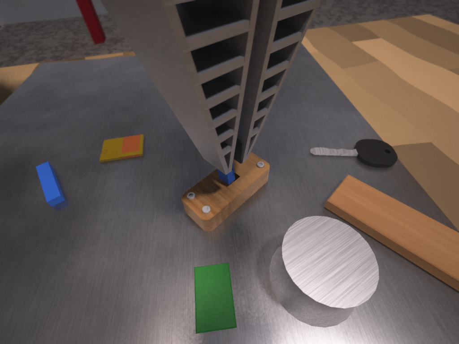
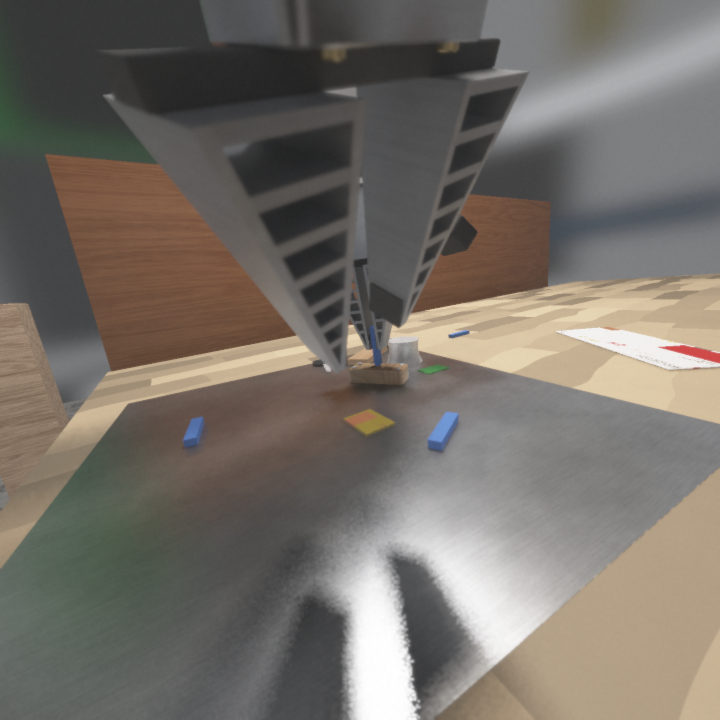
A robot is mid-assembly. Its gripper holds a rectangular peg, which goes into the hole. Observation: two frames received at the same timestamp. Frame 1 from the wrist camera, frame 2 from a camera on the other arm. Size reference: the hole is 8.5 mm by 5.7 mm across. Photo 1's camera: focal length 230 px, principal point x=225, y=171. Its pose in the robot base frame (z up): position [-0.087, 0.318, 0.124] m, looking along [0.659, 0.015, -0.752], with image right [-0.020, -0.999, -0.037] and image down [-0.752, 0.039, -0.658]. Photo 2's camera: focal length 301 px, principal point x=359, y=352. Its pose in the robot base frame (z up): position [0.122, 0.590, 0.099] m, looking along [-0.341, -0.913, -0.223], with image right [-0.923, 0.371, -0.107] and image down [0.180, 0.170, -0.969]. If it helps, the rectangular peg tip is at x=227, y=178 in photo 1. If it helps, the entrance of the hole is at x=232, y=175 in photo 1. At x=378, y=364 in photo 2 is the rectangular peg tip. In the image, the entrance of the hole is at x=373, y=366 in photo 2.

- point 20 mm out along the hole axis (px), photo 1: x=231, y=152
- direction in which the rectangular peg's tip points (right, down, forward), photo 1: [0.11, 0.70, 0.70]
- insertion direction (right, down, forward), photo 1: [0.04, 0.66, 0.75]
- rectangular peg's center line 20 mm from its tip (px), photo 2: x=376, y=345
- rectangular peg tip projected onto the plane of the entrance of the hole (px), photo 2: x=378, y=366
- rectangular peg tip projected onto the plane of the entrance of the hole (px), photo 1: x=227, y=181

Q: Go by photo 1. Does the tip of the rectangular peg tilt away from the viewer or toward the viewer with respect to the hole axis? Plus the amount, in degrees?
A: Unclear from this view: somewhere between 8° toward and 20° away. I'd look again from closer, or from another side.

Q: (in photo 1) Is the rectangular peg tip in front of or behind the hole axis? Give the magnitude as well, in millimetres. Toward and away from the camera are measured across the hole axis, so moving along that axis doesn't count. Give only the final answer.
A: 5 mm in front

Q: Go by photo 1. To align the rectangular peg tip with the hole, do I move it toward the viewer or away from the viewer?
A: away

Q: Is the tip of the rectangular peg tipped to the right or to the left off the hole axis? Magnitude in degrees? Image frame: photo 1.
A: Hard to tell from this view: somewhere between 17° left and 11° right. I'd look again from closer, or from another side.

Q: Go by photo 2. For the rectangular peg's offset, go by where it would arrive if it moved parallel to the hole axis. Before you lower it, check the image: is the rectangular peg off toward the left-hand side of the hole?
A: No

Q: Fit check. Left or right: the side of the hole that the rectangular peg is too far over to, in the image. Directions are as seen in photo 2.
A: Right
